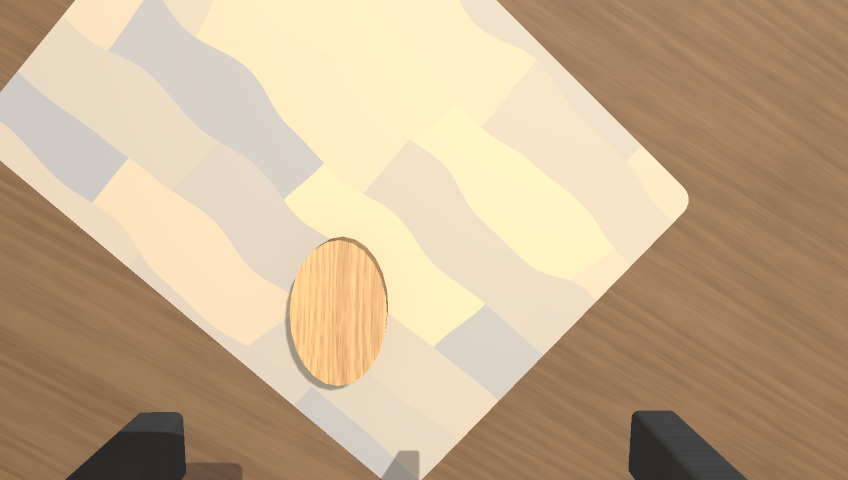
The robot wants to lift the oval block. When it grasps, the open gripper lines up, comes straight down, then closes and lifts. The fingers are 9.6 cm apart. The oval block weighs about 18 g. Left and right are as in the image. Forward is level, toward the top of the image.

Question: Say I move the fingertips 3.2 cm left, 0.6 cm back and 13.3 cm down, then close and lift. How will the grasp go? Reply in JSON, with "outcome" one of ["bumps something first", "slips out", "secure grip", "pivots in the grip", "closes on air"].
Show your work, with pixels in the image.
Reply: Open fingertips: (237, 308) and (444, 309)
Their height above the table: 0.6 cm
Way in: clear.
The fingers overlap it by 0.6 cm from their tips.
Width at the pads: 4.3 cm
Once gripped, the pads press on it head-on.
Weight: about 18 g
Center of mass: (340, 310), 0.1 cm horizontally from the middle of where it's gripped
The pads can hold that.
Answer: {"outcome": "secure grip"}
